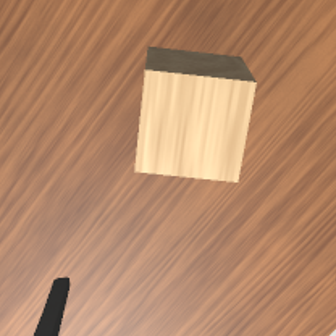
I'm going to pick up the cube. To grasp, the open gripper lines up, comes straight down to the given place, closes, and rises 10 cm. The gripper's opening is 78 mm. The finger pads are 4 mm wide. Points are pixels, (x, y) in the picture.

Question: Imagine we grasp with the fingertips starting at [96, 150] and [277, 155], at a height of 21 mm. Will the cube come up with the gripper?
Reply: Yes
